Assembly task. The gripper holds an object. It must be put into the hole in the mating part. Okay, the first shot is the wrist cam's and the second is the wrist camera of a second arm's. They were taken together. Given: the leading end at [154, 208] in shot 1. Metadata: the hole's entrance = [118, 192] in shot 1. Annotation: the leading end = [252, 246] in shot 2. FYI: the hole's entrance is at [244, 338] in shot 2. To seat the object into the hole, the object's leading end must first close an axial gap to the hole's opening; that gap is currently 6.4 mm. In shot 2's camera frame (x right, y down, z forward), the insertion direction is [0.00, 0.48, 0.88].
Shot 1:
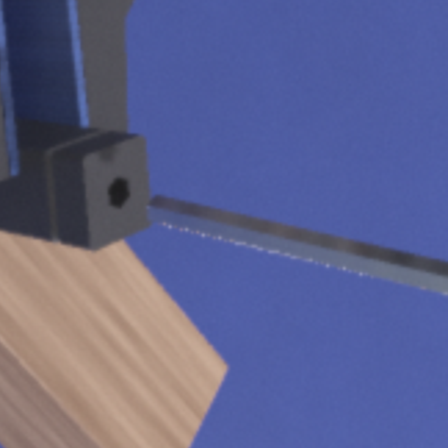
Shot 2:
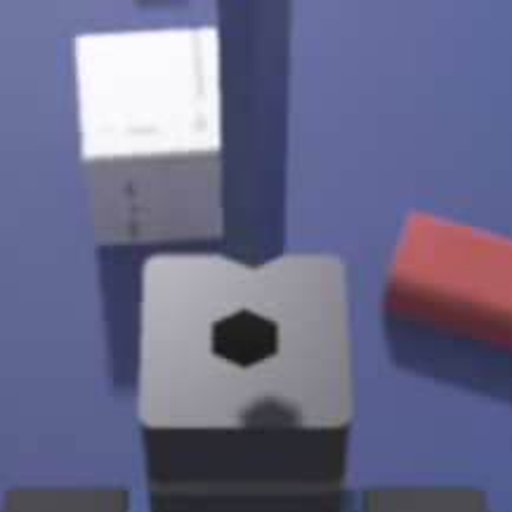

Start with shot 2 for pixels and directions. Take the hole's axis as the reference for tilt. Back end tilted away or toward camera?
away
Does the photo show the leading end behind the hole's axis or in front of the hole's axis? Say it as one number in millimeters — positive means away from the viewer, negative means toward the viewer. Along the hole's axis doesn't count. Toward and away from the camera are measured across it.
1.1
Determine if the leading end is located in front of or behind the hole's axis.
behind
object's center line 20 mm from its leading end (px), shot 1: [283, 239]
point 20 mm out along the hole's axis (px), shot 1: [241, 213]
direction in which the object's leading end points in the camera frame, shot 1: [-0.78, -0.06, 0.62]
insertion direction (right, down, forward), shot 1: [-0.78, -0.02, 0.63]
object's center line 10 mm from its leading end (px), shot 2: [252, 96]
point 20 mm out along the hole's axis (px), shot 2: [244, 59]
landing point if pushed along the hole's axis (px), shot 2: [252, 323]
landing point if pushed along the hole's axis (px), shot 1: [117, 201]
